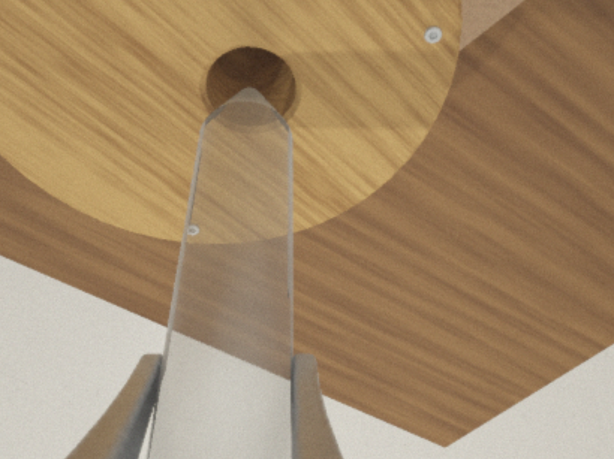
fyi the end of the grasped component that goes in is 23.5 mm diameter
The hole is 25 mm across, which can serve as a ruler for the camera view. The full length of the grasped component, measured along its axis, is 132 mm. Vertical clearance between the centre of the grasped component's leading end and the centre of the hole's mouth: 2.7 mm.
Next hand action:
It's lined up and straight, so guide it straight in.

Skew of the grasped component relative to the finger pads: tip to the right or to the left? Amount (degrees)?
0°
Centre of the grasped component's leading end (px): [249, 97]
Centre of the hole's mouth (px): [250, 91]
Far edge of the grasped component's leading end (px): [249, 106]
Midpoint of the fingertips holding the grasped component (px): [229, 362]
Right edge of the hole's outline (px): [295, 95]
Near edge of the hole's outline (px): [254, 49]
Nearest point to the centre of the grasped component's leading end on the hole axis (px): [250, 96]
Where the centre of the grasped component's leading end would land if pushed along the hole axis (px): [250, 91]
